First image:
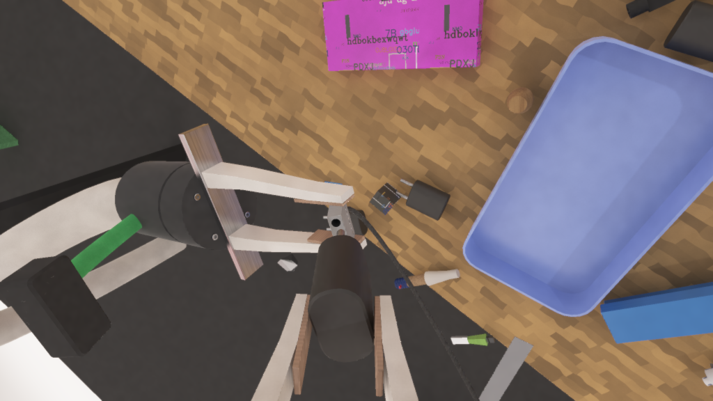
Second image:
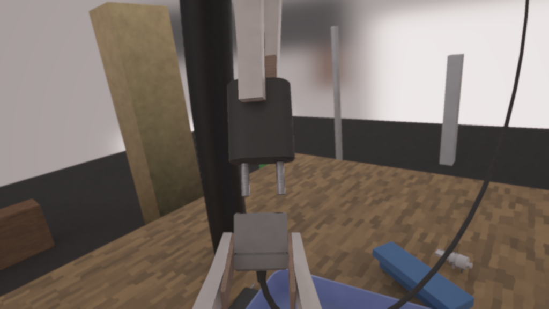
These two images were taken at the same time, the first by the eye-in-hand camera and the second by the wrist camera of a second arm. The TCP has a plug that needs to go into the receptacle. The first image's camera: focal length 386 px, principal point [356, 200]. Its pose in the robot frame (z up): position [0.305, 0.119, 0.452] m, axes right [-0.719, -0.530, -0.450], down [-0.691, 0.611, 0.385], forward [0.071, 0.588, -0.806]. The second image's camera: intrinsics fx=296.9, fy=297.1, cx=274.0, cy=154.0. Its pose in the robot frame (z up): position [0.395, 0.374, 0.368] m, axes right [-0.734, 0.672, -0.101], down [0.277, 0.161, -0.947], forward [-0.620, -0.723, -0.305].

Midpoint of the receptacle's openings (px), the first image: [340, 237]
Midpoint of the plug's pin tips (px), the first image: [345, 247]
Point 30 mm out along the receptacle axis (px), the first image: [337, 269]
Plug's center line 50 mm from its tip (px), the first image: [342, 308]
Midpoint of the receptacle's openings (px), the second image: [260, 213]
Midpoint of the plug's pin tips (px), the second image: [263, 195]
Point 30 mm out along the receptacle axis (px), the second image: [260, 156]
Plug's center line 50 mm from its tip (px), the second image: [259, 106]
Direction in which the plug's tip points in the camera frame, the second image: [0.05, 0.99, -0.16]
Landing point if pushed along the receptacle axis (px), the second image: [264, 212]
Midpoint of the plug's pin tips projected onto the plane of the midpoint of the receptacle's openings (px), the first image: [346, 239]

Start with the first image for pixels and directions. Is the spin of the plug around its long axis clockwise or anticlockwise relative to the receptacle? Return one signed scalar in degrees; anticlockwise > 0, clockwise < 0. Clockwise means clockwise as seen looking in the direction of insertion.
0

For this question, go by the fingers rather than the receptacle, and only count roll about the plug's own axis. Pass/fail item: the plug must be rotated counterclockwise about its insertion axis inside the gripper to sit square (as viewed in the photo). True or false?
False

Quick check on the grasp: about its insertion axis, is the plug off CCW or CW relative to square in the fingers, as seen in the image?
CCW

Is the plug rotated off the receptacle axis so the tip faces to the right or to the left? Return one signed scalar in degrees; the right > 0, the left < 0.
-1

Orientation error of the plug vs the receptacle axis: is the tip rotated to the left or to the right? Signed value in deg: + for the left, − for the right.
1

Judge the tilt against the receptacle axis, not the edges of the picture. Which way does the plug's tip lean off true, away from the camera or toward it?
Away

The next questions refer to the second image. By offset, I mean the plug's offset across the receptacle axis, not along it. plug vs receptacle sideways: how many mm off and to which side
1.7 mm, right
